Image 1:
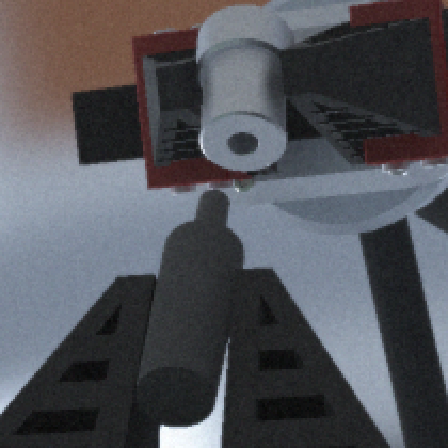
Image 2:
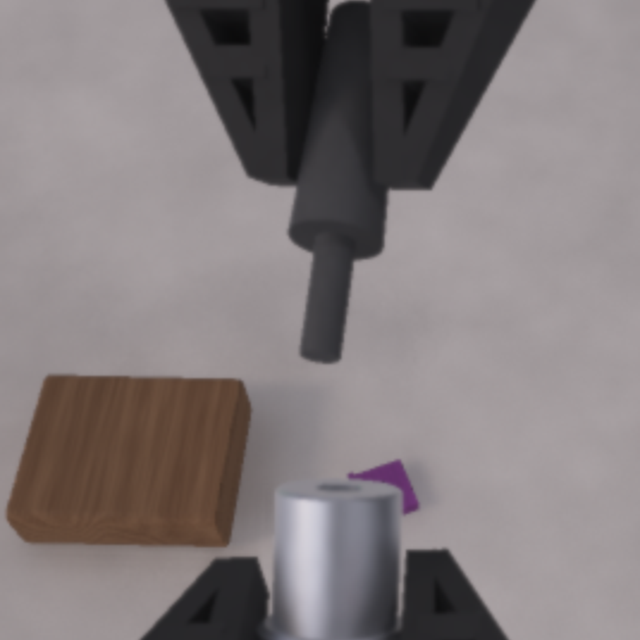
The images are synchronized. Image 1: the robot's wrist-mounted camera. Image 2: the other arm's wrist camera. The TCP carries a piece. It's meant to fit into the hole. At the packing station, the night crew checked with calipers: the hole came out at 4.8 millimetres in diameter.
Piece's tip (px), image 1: (214, 202)
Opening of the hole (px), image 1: (243, 144)
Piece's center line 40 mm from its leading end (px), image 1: (176, 394)
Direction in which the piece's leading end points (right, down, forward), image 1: [-0.02, -0.49, 0.87]
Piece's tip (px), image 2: (319, 357)
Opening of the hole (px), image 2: (339, 487)
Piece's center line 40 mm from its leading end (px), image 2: (365, 27)
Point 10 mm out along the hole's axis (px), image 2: (342, 392)
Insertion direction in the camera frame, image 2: [-0.05, 0.99, 0.11]
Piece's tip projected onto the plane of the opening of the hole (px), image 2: (316, 482)
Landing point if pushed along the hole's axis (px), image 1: (218, 134)
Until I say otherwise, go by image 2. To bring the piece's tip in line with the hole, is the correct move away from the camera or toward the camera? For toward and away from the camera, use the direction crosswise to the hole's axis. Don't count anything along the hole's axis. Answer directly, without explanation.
Toward
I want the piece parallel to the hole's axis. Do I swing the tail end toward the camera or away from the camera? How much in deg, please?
Toward, 19°
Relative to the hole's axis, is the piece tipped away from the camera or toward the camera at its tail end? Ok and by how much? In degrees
Away, 19°
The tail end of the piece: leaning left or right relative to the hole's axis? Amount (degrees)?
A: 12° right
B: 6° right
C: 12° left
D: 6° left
B
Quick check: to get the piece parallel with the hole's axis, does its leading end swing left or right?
Right
